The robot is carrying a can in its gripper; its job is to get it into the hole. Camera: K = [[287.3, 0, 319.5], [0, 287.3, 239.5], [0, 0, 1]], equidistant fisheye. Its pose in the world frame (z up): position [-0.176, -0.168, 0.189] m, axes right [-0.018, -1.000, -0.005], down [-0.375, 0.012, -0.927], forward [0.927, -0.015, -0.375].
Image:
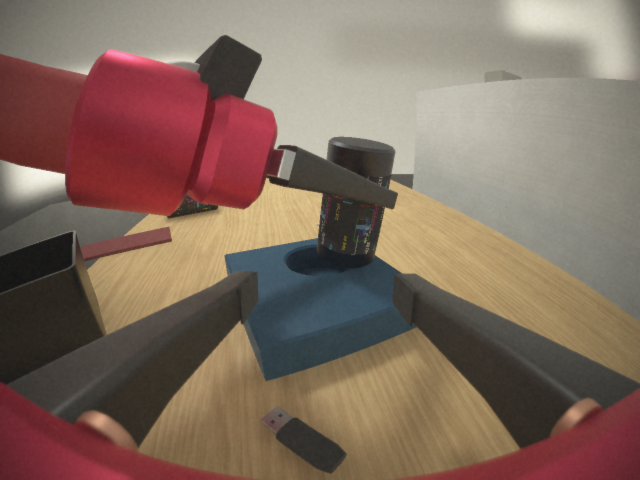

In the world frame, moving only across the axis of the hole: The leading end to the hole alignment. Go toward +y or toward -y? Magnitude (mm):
+y, 21 mm
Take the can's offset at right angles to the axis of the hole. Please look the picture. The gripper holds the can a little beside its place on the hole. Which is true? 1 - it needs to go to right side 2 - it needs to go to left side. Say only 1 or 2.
2
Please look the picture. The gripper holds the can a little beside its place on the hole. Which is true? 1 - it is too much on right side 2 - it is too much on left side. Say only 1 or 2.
1
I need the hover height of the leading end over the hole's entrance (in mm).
5 mm
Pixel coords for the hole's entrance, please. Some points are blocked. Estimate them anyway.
(319, 258)
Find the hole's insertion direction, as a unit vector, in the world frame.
[0.00, 0.00, -1.00]
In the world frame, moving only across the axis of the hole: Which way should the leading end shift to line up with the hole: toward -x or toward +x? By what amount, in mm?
+x, 1 mm
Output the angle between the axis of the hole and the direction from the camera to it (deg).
64.3°
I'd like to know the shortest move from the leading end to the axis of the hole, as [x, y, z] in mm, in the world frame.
[0.6, 21.3, 0.0]
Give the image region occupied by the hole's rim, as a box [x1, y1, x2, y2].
[285, 245, 353, 274]
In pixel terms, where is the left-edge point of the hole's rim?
(286, 257)
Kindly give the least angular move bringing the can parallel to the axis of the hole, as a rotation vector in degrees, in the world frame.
[-6, 7, 0]
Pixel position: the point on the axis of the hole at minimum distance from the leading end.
(319, 253)
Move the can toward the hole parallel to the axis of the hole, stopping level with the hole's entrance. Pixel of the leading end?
(345, 258)
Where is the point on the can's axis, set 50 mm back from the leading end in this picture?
(354, 196)
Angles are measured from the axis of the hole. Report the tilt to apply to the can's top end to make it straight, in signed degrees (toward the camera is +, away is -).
-6.3°
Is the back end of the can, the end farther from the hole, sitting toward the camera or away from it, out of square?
Toward the camera
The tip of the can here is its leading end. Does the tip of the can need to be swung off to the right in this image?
Yes.
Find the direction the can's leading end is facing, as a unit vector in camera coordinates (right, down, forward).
[-0.10, 0.87, 0.48]
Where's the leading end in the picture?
(345, 253)
